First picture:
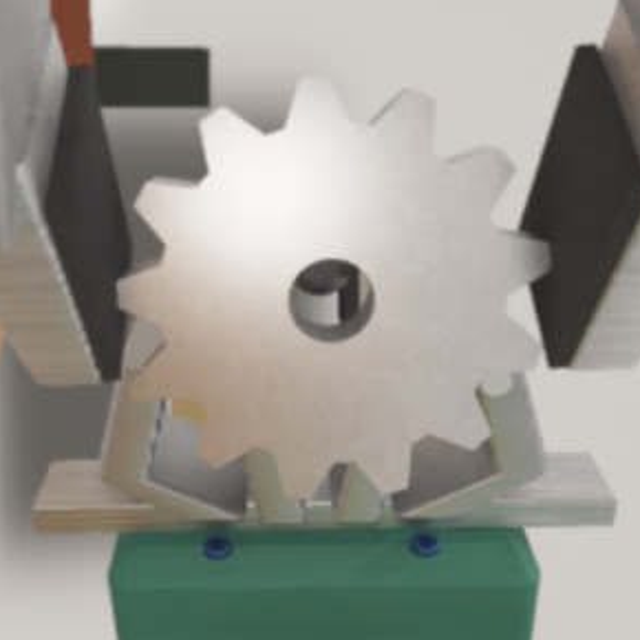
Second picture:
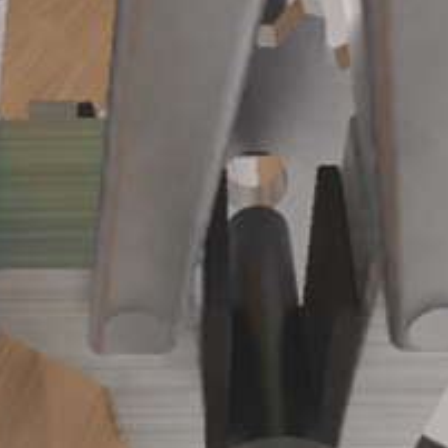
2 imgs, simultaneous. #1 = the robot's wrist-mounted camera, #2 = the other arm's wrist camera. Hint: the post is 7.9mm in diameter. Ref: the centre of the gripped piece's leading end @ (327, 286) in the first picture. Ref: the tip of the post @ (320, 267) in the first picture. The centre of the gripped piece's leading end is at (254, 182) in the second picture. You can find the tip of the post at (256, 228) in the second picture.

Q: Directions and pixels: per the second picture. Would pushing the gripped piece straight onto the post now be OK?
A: Yes. It's lined up and straight, so guide it straight on.
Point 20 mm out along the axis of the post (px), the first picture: (328, 302)
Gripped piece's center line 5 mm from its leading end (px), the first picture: (330, 295)
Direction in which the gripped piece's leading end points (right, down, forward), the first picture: [0.05, -0.24, 0.97]
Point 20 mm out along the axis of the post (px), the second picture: (249, 155)
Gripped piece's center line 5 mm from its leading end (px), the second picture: (253, 165)
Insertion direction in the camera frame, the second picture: [-0.01, 0.67, -0.75]
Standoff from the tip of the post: 11.9 mm
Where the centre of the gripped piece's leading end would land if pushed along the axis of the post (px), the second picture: (258, 228)
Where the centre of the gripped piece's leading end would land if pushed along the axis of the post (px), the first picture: (323, 267)
